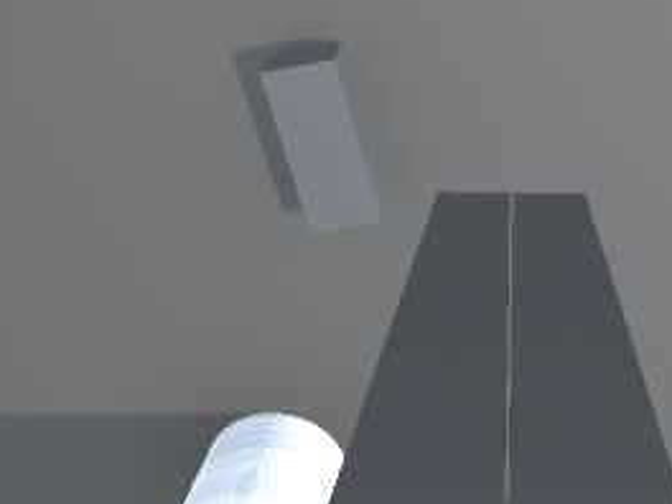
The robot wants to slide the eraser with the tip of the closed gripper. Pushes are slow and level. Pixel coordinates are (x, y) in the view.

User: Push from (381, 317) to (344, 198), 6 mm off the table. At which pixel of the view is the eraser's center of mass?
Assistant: (326, 138)

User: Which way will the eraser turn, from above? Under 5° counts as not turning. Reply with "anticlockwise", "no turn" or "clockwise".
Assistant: no turn
